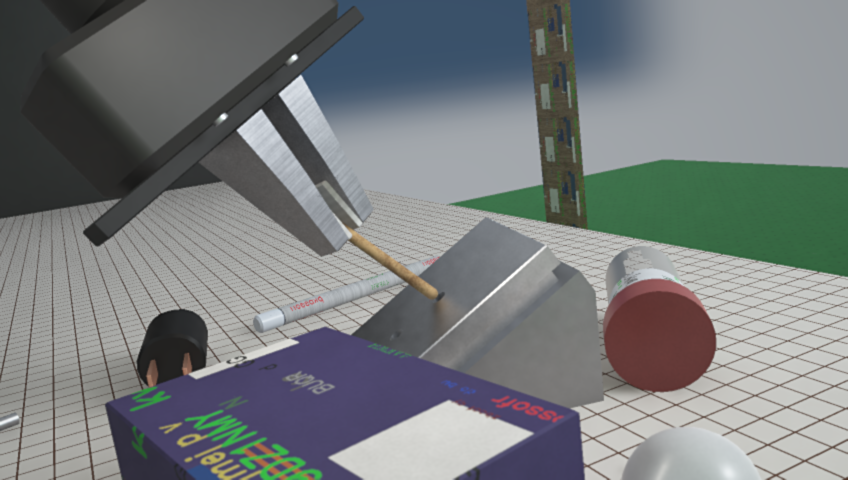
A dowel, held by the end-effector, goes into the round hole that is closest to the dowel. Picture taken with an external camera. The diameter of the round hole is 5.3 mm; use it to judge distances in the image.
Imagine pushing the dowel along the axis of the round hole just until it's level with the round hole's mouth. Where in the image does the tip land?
[437, 297]
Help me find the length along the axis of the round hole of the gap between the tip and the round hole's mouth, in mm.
0.4
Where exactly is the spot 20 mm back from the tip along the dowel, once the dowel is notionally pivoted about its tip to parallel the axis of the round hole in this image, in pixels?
[399, 254]
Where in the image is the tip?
[436, 297]
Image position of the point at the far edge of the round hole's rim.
[437, 295]
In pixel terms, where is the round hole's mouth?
[438, 297]
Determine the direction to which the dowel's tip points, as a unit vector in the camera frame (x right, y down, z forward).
[0.81, 0.58, -0.07]
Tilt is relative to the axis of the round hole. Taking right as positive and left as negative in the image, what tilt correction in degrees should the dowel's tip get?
-14°
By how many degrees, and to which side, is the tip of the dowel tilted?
14° to the right
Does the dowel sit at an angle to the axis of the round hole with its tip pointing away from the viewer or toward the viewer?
Toward
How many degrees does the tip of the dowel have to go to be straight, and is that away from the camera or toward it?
21°, away from the camera
